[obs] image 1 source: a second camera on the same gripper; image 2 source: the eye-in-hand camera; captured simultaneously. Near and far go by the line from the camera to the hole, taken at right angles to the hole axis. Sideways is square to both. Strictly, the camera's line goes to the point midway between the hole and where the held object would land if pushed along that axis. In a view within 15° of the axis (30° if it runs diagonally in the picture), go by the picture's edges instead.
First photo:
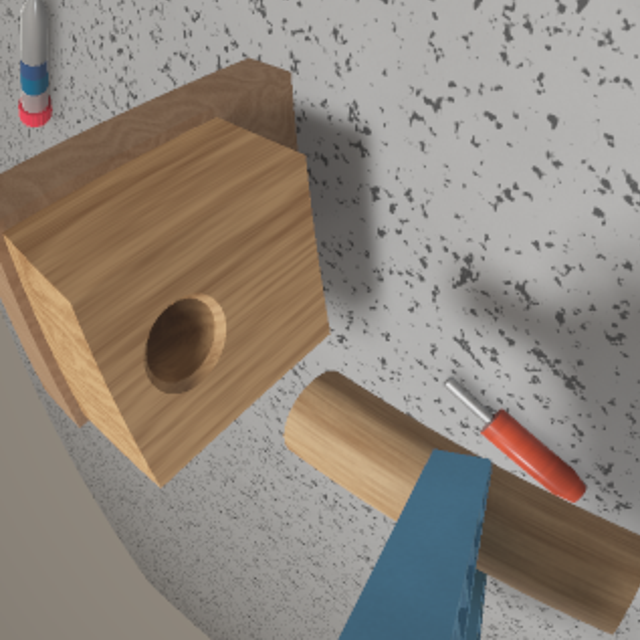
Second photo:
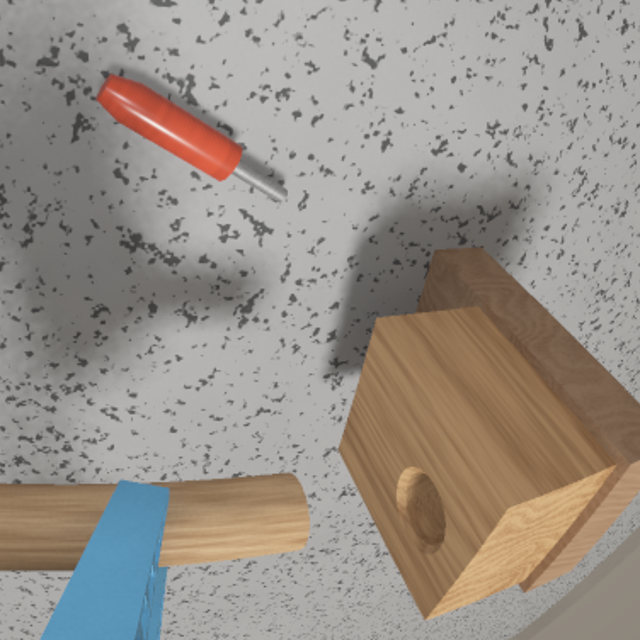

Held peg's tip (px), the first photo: (315,411)
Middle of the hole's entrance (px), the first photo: (186,344)
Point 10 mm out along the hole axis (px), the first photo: (216,366)
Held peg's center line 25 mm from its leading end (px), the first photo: (421,479)
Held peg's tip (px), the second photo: (292,511)
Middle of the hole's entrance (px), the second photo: (419,510)
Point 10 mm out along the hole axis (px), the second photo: (383,520)
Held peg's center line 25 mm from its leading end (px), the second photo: (184,522)
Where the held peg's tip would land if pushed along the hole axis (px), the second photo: (413,484)
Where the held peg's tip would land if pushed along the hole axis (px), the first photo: (210,342)
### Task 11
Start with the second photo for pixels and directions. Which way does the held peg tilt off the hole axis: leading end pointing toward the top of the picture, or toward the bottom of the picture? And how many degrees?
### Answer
3 degrees down
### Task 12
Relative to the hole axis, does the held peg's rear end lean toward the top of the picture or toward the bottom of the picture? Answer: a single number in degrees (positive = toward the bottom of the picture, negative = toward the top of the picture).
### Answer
-3
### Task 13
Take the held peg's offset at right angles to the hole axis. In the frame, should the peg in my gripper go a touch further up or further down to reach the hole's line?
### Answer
down
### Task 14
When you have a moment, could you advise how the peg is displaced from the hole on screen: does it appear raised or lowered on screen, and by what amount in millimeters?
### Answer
Raised, 6.9 mm
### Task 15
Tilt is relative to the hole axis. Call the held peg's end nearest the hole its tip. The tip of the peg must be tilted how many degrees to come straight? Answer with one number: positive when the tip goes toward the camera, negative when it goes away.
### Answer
+5°
